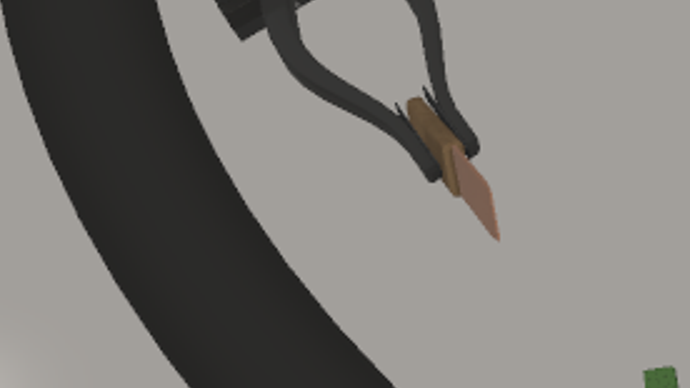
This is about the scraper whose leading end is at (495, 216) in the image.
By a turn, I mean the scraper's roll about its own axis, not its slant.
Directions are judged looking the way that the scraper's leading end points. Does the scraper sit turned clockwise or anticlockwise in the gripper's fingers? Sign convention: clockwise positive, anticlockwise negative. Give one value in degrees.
-18
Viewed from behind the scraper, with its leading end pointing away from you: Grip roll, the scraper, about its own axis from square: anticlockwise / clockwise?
anticlockwise
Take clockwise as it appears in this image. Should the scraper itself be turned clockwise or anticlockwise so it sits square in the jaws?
anticlockwise
